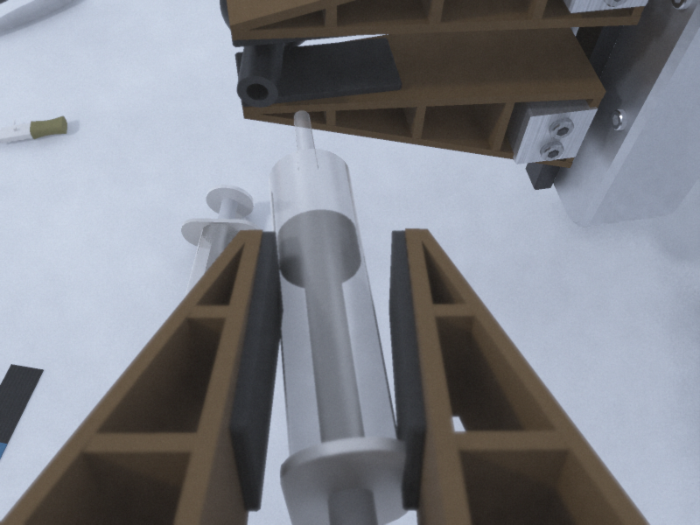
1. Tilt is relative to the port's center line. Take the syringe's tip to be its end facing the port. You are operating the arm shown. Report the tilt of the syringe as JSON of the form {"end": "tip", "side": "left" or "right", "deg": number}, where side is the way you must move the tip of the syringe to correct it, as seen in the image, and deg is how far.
{"end": "tip", "side": "right", "deg": 7.8}

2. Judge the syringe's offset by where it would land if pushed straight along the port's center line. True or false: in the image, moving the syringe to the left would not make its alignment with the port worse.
True

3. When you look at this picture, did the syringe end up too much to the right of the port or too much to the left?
right

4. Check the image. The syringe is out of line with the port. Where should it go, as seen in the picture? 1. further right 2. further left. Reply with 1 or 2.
2

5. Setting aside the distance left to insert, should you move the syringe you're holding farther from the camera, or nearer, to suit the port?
Farther

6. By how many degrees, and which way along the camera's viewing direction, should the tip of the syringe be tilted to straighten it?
6.9° toward the camera

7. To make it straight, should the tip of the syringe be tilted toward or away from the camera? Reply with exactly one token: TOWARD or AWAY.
TOWARD

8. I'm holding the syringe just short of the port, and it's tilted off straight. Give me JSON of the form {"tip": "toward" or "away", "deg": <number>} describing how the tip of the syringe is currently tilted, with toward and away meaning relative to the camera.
{"tip": "away", "deg": 6.9}
